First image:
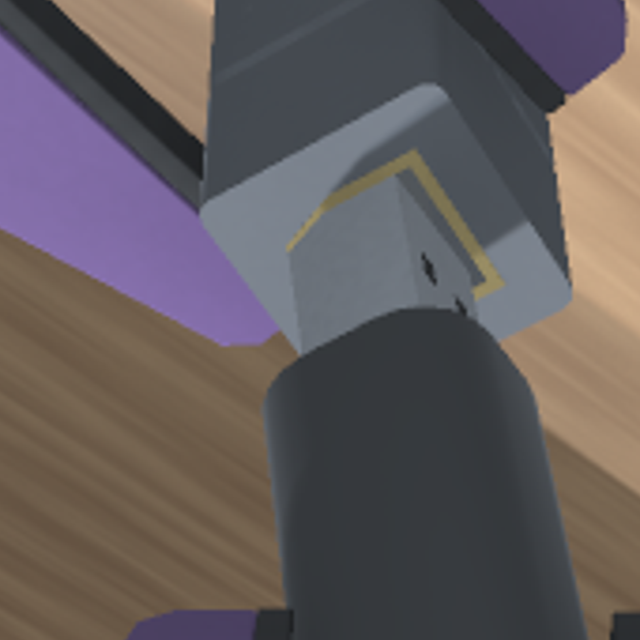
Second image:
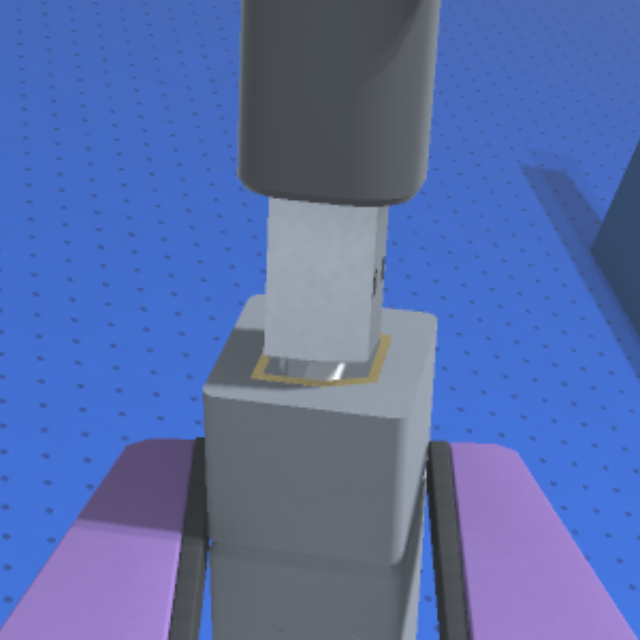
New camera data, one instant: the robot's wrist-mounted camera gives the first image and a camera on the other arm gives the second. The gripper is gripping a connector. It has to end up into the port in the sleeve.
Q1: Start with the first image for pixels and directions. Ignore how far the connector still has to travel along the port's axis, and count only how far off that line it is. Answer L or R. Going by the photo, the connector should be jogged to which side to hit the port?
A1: R
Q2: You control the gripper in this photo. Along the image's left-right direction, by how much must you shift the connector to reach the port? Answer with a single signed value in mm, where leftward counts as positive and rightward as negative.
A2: -0.9 mm
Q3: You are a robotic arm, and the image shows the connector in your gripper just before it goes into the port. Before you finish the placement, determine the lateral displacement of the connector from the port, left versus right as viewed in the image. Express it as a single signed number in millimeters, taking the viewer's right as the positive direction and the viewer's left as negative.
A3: -0.9 mm
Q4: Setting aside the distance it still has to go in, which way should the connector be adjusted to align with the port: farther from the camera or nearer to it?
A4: Farther
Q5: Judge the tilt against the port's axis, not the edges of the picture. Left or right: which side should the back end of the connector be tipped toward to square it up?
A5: Left
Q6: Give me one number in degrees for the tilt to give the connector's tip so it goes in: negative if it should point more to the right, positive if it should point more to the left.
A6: -5°
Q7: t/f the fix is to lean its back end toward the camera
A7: true
